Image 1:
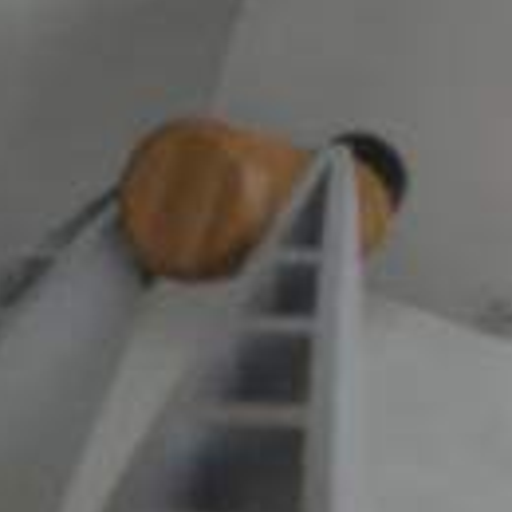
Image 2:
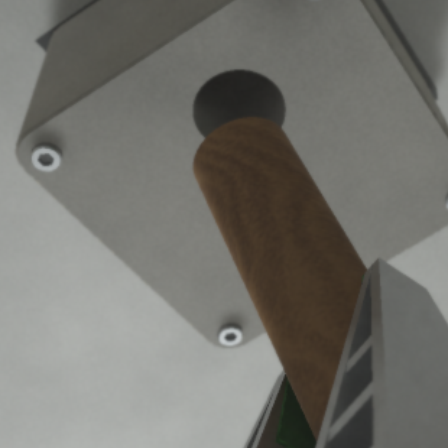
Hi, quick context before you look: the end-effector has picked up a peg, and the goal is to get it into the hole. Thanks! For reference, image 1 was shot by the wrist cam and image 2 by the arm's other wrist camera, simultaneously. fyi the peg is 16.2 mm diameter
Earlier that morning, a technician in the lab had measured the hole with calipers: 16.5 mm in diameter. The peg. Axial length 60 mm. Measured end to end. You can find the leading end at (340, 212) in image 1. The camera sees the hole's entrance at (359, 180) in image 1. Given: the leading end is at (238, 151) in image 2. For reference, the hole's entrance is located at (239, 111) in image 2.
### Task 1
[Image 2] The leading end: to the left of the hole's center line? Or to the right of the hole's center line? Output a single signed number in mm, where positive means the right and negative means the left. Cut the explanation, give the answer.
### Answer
-1

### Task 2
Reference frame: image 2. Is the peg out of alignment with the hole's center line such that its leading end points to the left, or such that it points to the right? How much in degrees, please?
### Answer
15° left

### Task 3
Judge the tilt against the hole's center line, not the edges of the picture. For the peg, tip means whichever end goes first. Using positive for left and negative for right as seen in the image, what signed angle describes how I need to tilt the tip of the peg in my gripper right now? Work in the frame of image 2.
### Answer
-15°

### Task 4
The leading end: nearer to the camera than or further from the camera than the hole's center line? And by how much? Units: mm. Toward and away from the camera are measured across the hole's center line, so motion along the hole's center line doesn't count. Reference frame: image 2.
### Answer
1 mm nearer

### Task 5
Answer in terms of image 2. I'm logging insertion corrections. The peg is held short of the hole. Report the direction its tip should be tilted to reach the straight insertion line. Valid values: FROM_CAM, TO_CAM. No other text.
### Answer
FROM_CAM

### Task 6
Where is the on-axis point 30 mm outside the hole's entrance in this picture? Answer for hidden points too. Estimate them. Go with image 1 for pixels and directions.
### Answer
(315, 236)

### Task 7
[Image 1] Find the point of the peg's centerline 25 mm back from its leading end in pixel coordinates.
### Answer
(292, 208)

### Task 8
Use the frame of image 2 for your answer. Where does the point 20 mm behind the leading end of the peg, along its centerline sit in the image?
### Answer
(281, 233)

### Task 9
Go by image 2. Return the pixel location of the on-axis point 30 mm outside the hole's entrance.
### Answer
(250, 204)

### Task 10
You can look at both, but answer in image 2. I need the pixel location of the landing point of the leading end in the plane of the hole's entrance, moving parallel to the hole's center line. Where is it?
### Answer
(234, 109)

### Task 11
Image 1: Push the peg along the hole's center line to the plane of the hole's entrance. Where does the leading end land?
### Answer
(360, 186)

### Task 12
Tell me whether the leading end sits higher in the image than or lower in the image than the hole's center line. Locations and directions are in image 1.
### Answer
lower
